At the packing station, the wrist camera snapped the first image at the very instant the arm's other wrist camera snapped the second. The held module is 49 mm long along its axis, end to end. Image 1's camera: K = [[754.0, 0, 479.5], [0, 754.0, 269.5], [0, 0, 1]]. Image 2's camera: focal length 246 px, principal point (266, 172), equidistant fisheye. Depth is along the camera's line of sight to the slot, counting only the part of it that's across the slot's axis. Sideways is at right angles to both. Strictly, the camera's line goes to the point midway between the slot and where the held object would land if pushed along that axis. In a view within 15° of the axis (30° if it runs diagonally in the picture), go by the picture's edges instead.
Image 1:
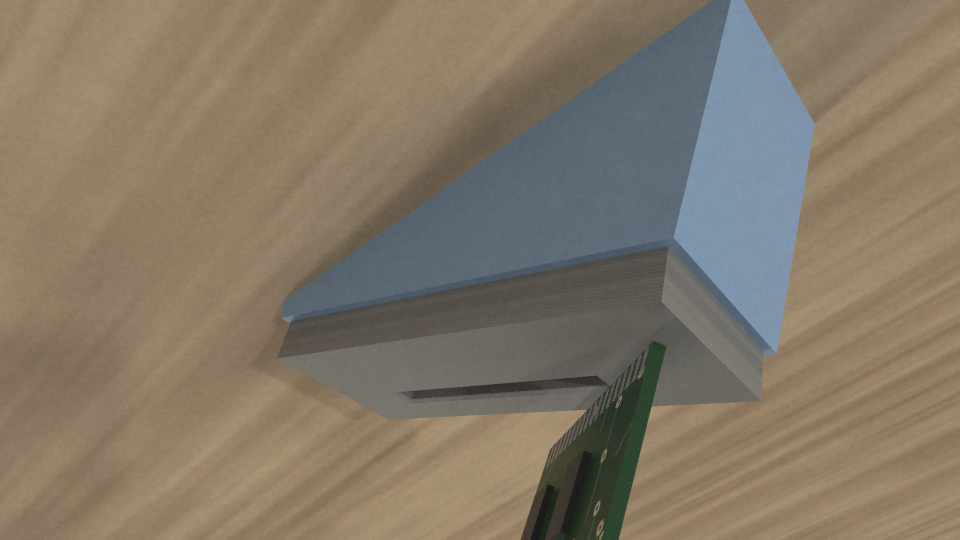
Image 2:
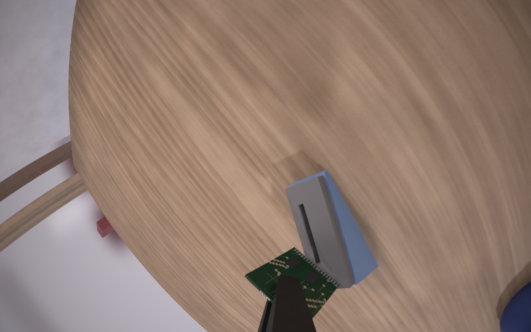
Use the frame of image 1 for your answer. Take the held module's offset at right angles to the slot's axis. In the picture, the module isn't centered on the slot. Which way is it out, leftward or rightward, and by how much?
Rightward, 15.3 mm
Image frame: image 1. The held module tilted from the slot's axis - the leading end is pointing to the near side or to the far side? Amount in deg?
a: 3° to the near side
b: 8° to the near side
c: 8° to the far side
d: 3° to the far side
c
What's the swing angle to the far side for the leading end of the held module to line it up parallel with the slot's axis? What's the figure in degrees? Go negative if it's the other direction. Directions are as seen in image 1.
-8
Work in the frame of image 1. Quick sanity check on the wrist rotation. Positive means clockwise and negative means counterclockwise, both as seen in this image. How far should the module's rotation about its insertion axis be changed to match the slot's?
38°
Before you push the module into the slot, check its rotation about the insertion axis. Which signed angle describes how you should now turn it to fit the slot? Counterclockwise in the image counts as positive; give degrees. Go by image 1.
-38°
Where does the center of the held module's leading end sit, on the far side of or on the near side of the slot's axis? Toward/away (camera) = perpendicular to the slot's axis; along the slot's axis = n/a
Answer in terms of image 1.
Near side
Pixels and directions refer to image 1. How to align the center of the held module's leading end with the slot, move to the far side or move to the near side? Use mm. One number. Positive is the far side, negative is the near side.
13.4
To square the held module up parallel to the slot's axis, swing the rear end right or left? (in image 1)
Right
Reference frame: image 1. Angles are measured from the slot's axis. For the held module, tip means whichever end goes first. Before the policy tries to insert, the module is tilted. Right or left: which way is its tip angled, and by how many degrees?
Right, 7 degrees
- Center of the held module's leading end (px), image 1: (599, 404)
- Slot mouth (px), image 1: (491, 391)
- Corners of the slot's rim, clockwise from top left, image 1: (396, 393), (595, 377), (609, 388), (410, 402)
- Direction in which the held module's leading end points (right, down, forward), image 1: [0.34, -0.75, 0.57]
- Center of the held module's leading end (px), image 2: (316, 266)
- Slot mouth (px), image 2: (309, 234)
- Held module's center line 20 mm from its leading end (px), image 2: (301, 278)
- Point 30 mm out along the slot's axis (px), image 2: (277, 250)
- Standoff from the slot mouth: 3.4 mm
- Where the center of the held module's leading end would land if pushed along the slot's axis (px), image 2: (319, 264)
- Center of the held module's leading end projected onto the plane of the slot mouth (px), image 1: (603, 380)
